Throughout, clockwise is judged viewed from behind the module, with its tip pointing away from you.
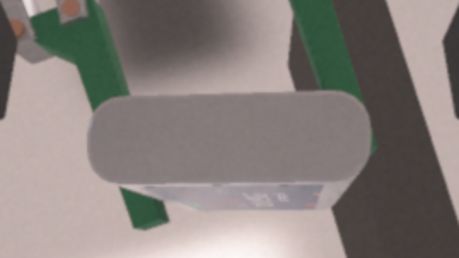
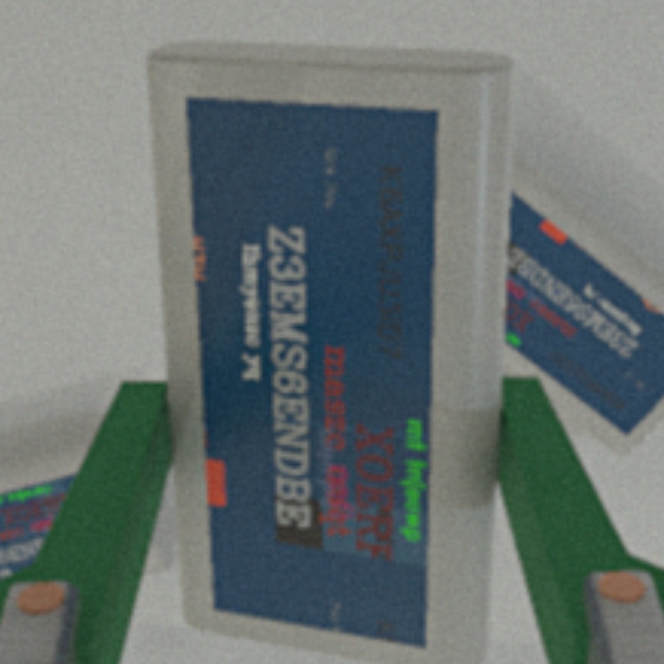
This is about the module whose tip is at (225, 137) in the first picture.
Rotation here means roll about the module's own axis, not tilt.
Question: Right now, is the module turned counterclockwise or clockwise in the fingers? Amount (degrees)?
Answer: counterclockwise, 18 degrees
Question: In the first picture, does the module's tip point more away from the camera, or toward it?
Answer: toward
